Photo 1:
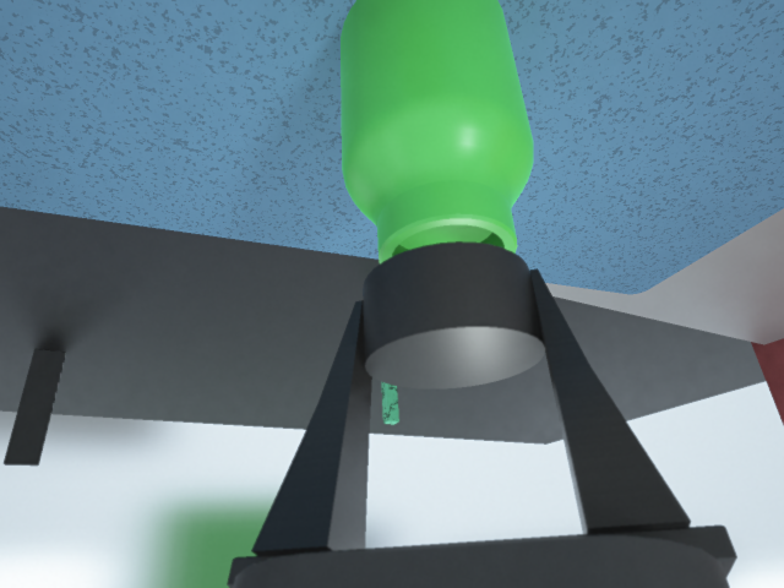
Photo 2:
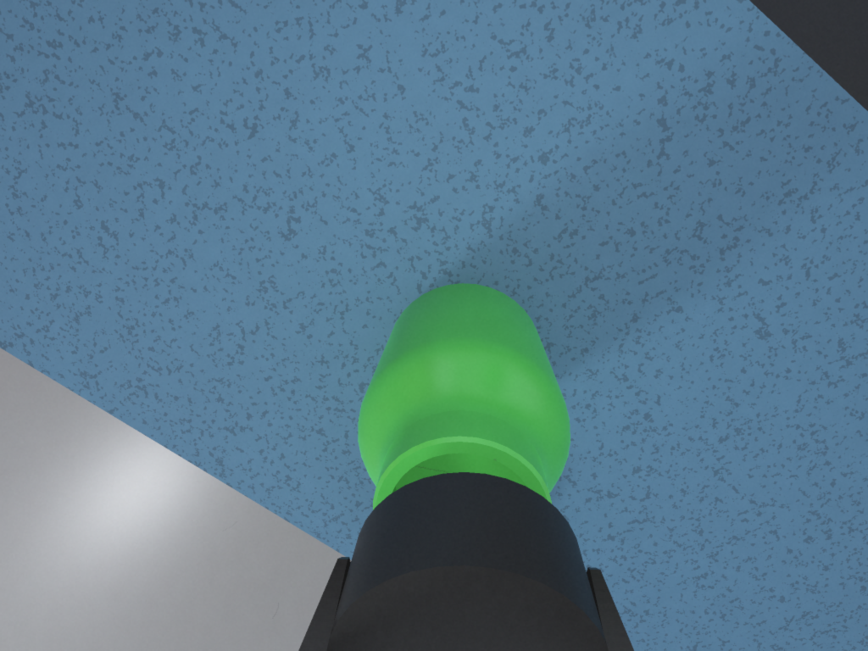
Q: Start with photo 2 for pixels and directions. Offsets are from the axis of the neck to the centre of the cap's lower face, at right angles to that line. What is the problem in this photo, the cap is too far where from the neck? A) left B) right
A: B

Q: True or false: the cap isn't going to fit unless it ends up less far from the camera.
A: True

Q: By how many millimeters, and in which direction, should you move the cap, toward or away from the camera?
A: 3 mm toward the camera

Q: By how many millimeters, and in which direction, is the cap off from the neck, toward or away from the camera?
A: 3 mm away from the camera
